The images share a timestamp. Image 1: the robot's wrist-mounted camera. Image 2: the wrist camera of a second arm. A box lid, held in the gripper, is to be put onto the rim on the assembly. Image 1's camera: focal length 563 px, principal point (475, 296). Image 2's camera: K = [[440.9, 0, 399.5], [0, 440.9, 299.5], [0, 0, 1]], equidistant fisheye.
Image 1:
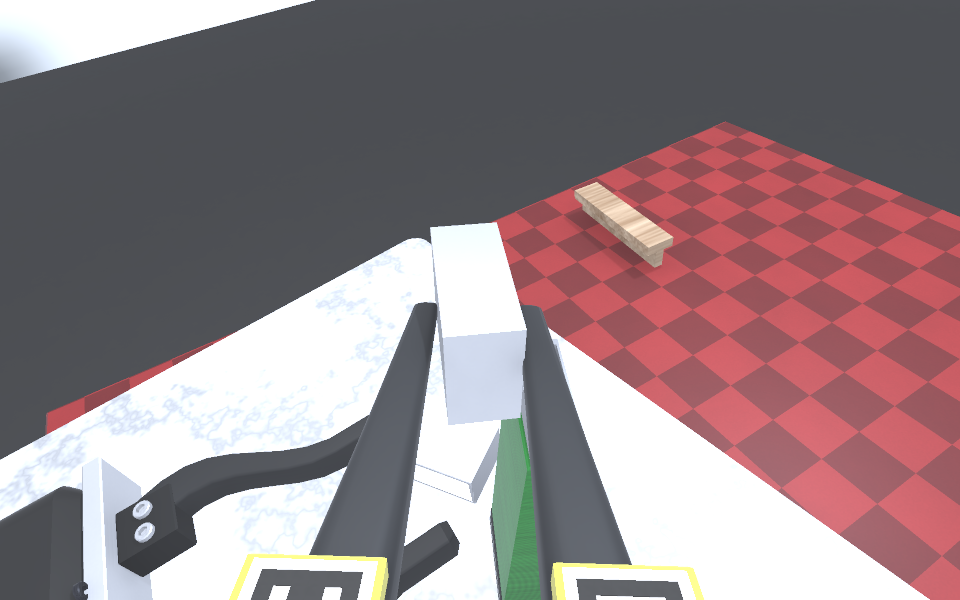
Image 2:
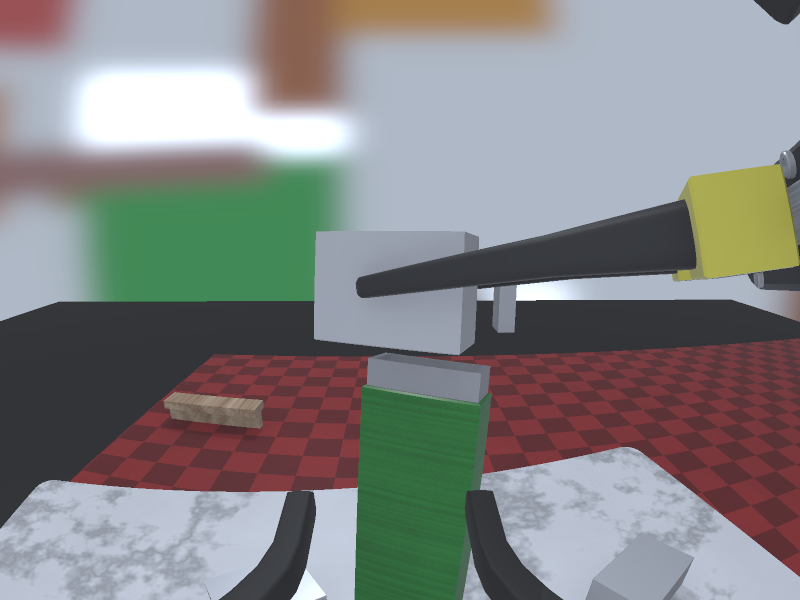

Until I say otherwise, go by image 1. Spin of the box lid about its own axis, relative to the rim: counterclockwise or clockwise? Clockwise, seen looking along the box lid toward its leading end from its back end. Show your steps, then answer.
Across its leading end, its midline runs from (441, 363) to (506, 357)
Matched to the rim, that would run from (441, 362) to (506, 358)
So it's rolled about 2° counterclockwise
=> counterclockwise
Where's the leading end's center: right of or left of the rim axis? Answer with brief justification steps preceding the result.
Leading end at (474, 360), rim at (546, 387)
Gap along the axis ≈ 7.7 mm
Pushed straight on, it lands at (473, 380)
Its miss has a component of 74.2 px left
Scale that way ≈ 3.86 px/mm
Offset = 74.2 / 3.86 = 19.2 mm
=> left
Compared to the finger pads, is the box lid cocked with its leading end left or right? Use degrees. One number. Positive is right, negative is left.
1
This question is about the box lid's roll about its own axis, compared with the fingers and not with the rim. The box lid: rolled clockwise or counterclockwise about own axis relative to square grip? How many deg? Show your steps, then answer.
Across its leading end, its midline runs from (441, 363) to (506, 357)
Square in the fingers, that would run from (441, 359) to (506, 360)
So it's rolled about 8° counterclockwise
=> counterclockwise, 8 deg
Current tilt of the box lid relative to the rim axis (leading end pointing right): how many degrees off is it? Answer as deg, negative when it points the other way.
2
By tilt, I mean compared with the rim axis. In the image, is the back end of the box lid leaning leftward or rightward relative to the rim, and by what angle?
Leftward, 2°
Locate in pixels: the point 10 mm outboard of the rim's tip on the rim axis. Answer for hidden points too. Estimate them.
(551, 361)
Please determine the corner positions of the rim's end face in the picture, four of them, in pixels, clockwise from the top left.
(514, 340), (557, 338), (585, 442), (534, 445)
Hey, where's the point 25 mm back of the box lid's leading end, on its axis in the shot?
(473, 283)
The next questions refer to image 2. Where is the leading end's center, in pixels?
(394, 342)
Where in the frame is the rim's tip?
(429, 362)
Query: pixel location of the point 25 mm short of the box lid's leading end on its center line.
(397, 244)
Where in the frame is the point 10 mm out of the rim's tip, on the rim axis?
(431, 329)
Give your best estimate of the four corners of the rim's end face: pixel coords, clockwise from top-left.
(368, 357), (385, 352), (490, 366), (481, 373)
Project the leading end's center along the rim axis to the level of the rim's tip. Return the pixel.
(392, 371)
